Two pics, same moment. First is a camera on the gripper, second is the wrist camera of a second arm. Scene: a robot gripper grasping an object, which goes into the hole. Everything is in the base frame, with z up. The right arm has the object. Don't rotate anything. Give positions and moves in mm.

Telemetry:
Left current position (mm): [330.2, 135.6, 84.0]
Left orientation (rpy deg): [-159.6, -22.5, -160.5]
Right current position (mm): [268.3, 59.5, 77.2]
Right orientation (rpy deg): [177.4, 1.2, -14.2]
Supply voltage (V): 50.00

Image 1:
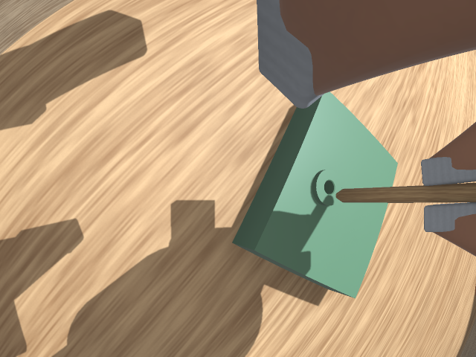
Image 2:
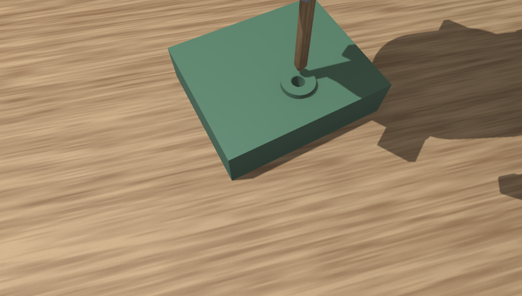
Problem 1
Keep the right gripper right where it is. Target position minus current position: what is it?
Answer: [0.0, 0.0, 0.0]

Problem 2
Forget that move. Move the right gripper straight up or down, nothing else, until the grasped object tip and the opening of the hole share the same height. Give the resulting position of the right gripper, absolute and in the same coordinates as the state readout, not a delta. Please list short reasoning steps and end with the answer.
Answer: Now at [268.3, 59.5, 77.2]
Move by [0.0, 0.0, -3.5]
x: 268.3 + 0.0 = 268.3
y: 59.5 + 0.0 = 59.5
z: 77.2 - 3.5 = 73.7
So: [268.3, 59.5, 73.7]

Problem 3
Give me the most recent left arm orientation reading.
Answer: [-159.6, -22.5, -160.5]
